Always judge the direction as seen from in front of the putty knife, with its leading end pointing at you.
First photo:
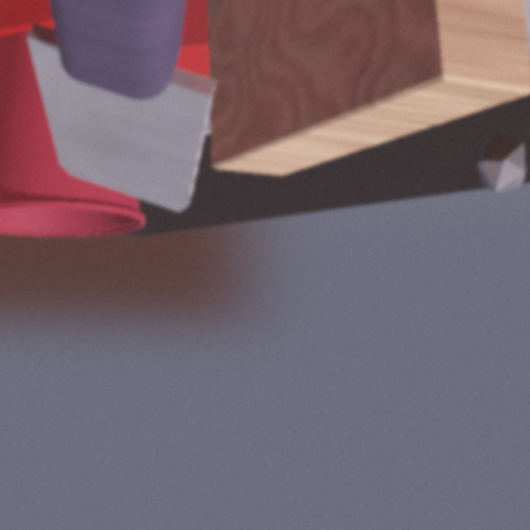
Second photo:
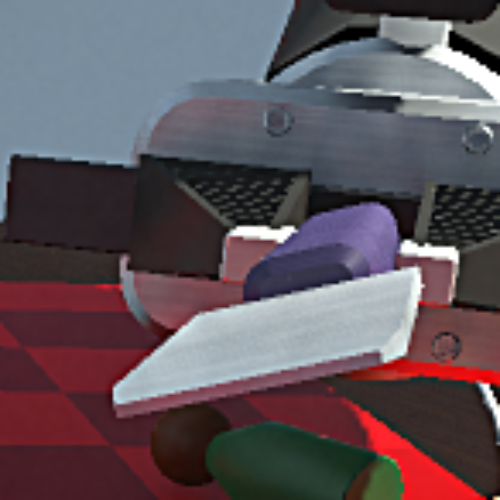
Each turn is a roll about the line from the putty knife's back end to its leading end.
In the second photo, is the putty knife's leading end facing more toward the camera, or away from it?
toward

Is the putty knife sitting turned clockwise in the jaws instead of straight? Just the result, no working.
no
